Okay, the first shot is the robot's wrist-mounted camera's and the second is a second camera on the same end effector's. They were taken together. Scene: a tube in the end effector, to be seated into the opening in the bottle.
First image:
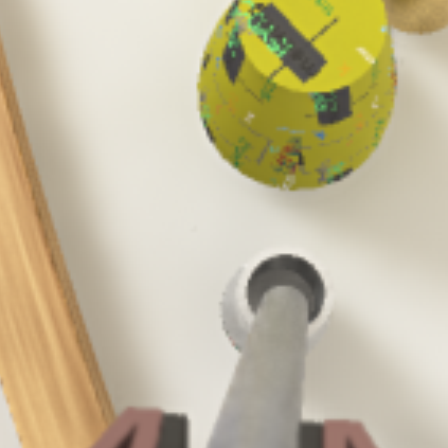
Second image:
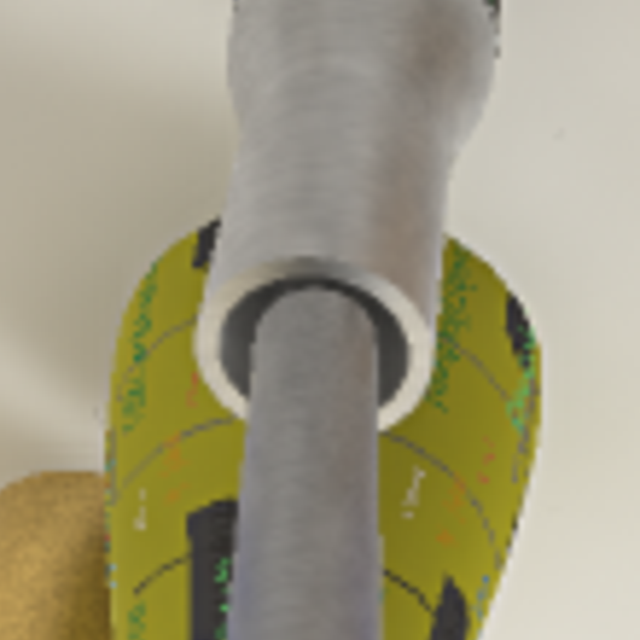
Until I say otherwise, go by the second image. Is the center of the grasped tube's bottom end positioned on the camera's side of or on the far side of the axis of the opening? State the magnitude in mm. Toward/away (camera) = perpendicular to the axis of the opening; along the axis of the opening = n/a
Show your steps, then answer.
Tip at (315,342), opening at (313,352)
Gap along the axis ≈ 3.3 mm
Pushed straight in, it lands at (319,318)
Its miss has a component of 34.4 px towards the camera
Scale that way ≈ 9.75 px/mm
Offset = 34.4 / 9.75 = 3.5 mm
Final answer: 3.5 mm to the camera's side
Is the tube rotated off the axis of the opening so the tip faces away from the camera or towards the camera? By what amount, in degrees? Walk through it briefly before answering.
If it were straight, the tube would be seen about 37° from end-on
It's seen about 24° from end-on
Its back end leans 37 - 24 = 13° towards the camera, so its tip points away from the camera
Final answer: 13 degrees away
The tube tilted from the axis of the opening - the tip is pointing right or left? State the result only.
Left
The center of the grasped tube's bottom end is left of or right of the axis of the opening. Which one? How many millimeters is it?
0.0 mm
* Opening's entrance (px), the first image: (285,292)
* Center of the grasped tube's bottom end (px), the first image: (284,309)
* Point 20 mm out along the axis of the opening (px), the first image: (291,284)
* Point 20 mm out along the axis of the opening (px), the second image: (289,508)
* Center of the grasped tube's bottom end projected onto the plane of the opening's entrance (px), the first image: (283,310)
